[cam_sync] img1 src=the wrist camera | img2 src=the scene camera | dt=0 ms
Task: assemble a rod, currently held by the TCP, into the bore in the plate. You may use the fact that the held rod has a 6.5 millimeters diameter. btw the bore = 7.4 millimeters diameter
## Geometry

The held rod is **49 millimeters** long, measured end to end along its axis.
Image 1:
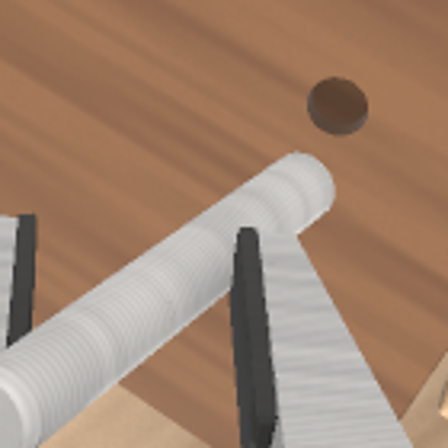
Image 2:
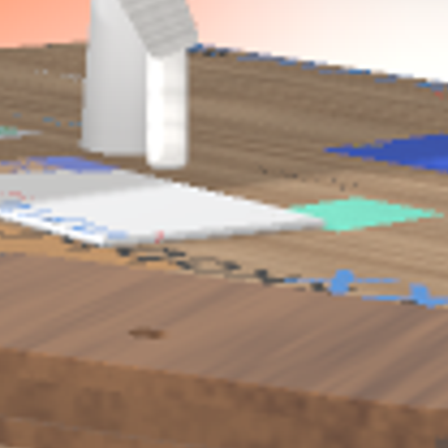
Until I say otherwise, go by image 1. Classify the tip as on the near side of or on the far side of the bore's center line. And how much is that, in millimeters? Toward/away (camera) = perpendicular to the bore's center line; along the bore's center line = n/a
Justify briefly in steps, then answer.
Image 1: tip at [307, 182], bore at [337, 106]
Image 2: tip at [167, 167], bore at [148, 333]
Let g be the gap along the axis, d the offset away from image 1's camera, and s the offset to the right in image 1
s ≈ -0.3 mm
In image 1 it looks 8.1 mm out along the axis: 0.32 g + 0.95 d = 8.1
In image 2 it looks 28.2 mm out along the axis: 0.98 g + 0.03 d - 0.2 s = 28.2
Solving: g = 28.7 mm, d = -1.2 mm
Answer: 1.2 mm to the near side
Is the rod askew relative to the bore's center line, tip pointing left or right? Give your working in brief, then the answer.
Tip at [307, 182]
30 mm back along its center line: [145, 304]
If it were straight, that would be at [256, 323]
The difference has a component of 112.9 px left
At about 13.06 px/mm, that's 112.9 / 13.06 = 8.6 mm
Its back end leans asin(8.6 / 30) = 17° that way, so its tip points right
Answer: right
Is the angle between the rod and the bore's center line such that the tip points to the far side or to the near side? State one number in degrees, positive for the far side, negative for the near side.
-7
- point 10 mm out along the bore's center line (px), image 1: [328, 133]
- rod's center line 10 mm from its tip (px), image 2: [167, 108]
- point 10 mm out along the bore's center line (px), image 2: [152, 275]
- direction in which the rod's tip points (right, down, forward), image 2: [-0.01, 0.99, -0.14]
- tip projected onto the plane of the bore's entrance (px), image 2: [156, 334]
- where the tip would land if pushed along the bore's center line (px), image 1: [338, 96]
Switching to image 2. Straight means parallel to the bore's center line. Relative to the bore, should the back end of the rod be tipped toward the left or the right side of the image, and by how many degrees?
Toward the right side, 3 degrees
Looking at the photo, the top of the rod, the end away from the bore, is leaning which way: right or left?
left
